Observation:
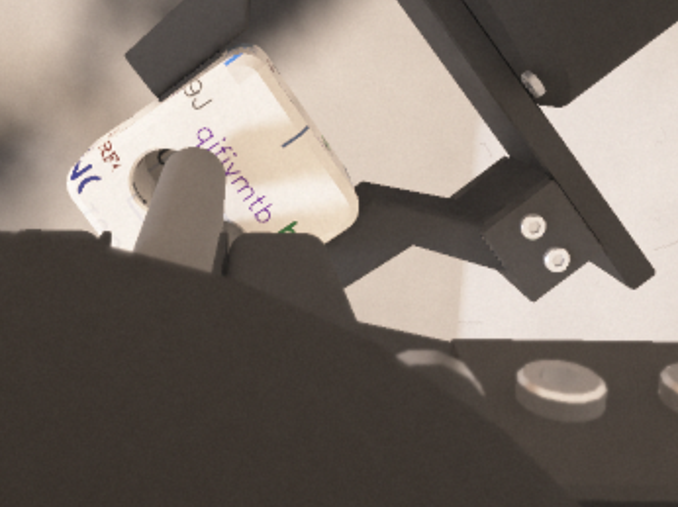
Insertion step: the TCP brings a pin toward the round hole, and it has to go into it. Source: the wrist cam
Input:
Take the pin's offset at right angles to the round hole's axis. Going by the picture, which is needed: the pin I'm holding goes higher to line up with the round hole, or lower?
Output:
lower

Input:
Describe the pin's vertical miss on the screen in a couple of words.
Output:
Too far up

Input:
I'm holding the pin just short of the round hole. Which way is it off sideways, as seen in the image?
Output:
Right.

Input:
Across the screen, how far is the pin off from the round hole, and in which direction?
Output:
5.8 mm to the right

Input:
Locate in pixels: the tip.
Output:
(193,178)

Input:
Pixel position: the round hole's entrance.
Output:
(165,181)

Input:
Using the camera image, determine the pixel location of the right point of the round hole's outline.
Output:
(198,181)

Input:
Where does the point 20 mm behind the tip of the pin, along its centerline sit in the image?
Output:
(186,211)

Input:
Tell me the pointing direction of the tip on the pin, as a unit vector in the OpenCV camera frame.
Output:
[-0.03, -0.17, 0.99]

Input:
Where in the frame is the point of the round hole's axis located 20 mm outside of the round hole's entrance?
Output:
(151,214)

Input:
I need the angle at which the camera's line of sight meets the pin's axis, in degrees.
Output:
14

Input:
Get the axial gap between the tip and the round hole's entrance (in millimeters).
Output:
8.4

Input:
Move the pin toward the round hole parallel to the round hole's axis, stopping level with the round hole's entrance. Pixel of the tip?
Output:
(197,166)

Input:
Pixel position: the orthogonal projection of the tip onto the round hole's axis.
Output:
(159,194)
